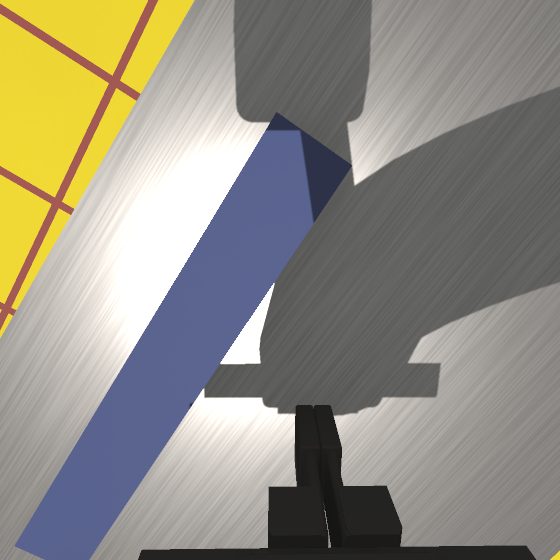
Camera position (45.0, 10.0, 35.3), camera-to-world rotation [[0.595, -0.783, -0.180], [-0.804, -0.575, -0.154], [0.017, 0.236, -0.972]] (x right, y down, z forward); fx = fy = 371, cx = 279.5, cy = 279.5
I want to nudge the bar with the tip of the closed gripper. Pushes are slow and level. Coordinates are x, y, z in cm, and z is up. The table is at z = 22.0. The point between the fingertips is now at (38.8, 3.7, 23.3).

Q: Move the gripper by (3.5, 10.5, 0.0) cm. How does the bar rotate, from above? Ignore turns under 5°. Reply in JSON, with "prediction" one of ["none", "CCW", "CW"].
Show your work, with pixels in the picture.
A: The push goes from (312, 432) to (112, 177).
In the picture, it goes mostly up.
The center of mass is at (170, 364). Projected to the push's height, it's at (168, 368).
The push's line passes right of the center of mass.
Pushing up, right of the center of mass, turns it counterclockwise.
Answer: {"prediction": "CCW"}
